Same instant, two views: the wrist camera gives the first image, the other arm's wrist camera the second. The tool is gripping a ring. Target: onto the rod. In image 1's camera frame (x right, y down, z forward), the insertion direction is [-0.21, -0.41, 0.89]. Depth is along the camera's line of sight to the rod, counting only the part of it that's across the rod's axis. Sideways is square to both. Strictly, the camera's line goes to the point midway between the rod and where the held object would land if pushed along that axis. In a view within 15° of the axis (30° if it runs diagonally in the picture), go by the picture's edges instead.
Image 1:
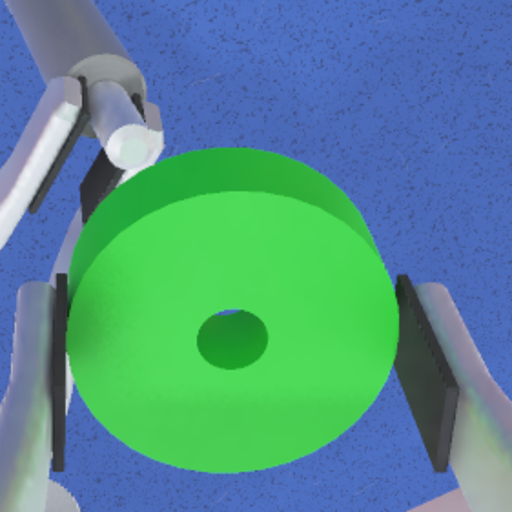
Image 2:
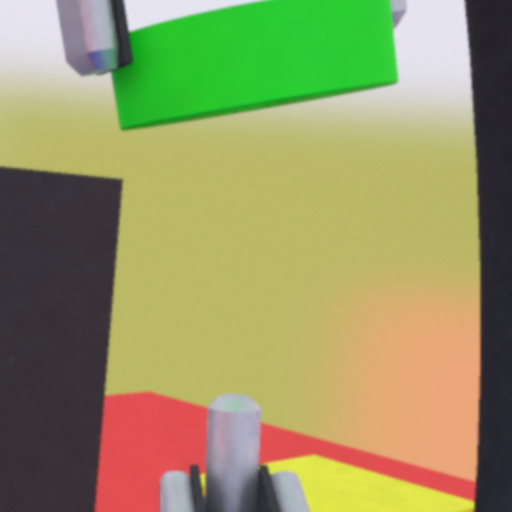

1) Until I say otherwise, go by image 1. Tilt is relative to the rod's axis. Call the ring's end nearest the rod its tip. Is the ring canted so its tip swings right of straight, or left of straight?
Right
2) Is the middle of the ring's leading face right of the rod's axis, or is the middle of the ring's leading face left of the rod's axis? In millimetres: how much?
right, 1.2 mm
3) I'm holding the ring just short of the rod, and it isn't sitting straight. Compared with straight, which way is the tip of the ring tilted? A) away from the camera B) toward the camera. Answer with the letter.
A
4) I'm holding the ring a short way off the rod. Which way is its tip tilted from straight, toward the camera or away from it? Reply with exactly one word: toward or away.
away
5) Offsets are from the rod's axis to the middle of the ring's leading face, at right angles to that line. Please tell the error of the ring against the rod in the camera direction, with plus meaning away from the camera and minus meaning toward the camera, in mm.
+0.6 mm
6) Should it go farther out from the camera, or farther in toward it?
Farther in toward the camera, 0.6 mm.
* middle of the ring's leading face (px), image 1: (222, 286)
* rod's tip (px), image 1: (133, 151)
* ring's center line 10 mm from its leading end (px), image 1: (231, 335)
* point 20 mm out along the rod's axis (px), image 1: (171, 218)
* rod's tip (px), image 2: (234, 396)
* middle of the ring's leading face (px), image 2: (256, 108)
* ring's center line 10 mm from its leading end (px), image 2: (245, 26)
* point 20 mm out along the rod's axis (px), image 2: (241, 242)
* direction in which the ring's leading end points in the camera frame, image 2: [0.16, 0.97, 0.20]
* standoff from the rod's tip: 36.9 mm
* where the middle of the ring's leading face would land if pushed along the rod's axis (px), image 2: (243, 396)
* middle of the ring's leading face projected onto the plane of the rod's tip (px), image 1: (142, 150)
